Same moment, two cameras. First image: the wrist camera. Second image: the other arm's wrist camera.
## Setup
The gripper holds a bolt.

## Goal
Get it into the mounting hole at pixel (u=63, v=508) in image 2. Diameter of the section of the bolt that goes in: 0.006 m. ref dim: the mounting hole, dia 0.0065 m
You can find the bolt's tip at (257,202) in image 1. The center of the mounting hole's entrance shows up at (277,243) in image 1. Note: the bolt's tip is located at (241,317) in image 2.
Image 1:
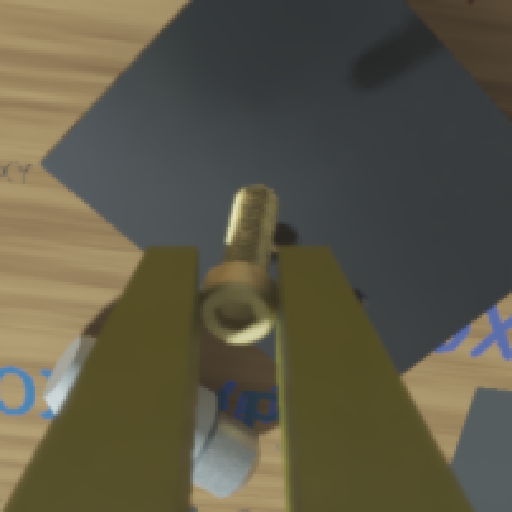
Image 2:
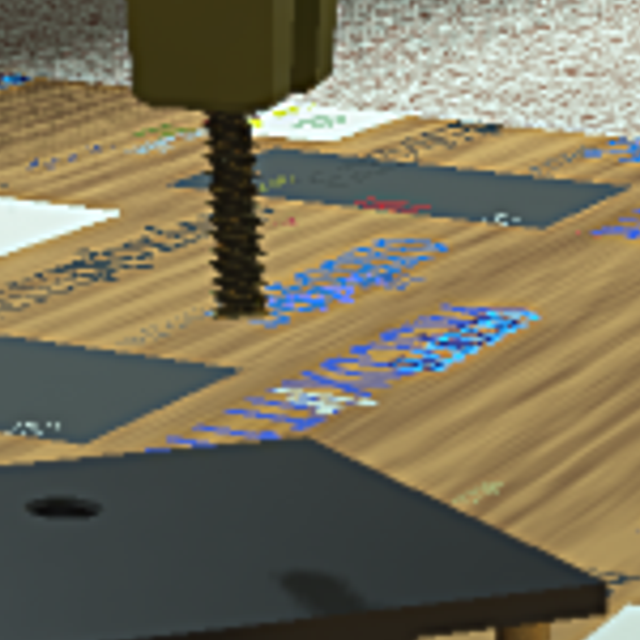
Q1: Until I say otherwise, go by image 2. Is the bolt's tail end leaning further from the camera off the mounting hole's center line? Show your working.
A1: If it were straight, the bolt would be seen about 78° from end-on
It's seen about 87° from end-on
Its tail end leans 87 - 78 = 9° further from the camera, so its leading end points nearer to the camera
Answer: yes
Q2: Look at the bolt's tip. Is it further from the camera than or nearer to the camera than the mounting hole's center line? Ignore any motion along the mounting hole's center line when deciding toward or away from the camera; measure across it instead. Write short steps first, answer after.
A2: Image 2: leading end at (241,317), mounting hole at (63,508)
Image 1: leading end at (257,202), mounting hole at (277,243)
Let g be the gap along the axis, d the offset away from image 2's camera, and s the offset to the right in image 2
s ≈ 16.6 mm
In image 2 it looks 18.8 mm out along the axis: 0.96 g + 0.27 d - 0.01 s = 18.8
In image 1 it looks -2.3 mm across the axis (right is positive): -0.98 d - 0.21 s = -2.3
Solving: g = 20.1 mm, d = -1.2 mm
Answer: nearer
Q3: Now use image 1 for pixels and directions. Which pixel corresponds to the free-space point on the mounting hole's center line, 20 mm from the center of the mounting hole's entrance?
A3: (282,303)
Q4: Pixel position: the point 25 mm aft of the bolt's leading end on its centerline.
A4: (235,316)
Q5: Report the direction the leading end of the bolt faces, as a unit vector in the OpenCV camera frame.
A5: [0.12, -0.64, 0.76]
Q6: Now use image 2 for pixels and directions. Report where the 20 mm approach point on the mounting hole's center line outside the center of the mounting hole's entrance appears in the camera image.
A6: (69,308)
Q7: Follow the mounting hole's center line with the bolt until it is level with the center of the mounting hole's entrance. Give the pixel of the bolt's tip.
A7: (233,517)
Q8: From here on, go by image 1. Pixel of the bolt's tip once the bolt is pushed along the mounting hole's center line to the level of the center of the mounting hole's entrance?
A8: (255,150)
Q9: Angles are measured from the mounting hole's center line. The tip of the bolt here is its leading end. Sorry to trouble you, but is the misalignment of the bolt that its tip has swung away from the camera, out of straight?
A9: No
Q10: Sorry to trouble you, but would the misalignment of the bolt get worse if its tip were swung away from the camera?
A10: No
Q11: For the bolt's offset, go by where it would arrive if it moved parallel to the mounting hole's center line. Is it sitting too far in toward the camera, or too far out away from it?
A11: Too far in toward the camera
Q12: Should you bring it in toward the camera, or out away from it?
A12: Out away from it
